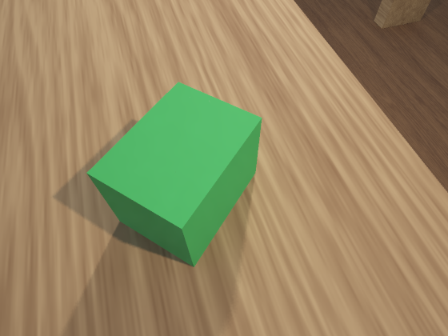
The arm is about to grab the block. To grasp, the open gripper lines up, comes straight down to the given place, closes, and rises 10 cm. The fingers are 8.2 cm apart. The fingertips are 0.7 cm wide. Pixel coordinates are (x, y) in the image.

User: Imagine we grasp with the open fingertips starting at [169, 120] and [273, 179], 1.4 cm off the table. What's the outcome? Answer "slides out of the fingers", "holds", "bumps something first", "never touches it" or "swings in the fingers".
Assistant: holds
